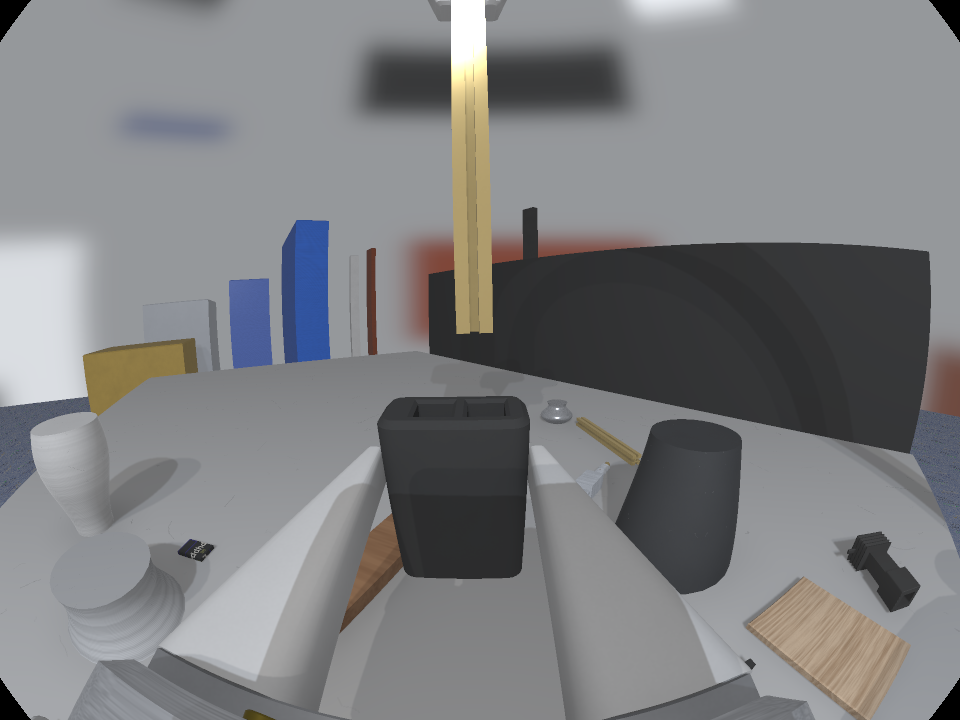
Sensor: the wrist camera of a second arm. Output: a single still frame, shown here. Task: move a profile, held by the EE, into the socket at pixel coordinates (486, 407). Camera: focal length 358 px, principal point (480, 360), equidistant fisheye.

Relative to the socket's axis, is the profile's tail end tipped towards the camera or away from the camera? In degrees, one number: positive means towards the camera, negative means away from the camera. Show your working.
If it were straight, the profile would be seen about 79° from end-on
It's seen about 79° from end-on
Its tail end leans 79 - 79 = 0°
Answer: 0

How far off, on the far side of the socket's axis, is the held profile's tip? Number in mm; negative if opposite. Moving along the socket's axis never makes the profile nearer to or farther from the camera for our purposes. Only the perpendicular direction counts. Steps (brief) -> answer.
Tip at (474, 330), socket at (486, 407)
Gap along the axis ≈ 19.2 mm
Pushed straight in, it lands at (475, 392)
Its miss has a component of 14.6 px away from the camera
Scale that way ≈ 1.3 px/mm
Offset = 14.6 / 1.3 = 11.2 mm
Answer: +11.2

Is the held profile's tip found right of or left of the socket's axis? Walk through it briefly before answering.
Tip at (474, 330), socket at (486, 407)
Gap along the axis ≈ 19.2 mm
Pushed straight in, it lands at (475, 392)
Its miss has a component of 10.0 px left
Scale that way ≈ 3.48 px/mm
Offset = 10.0 / 3.48 = 2.9 mm
Answer: Left
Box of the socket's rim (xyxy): [466, 399, 506, 415]
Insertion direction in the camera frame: [0.02, 0.96, 0.27]
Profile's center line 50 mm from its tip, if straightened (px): (470, 157)
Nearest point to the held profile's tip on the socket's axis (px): (485, 337)
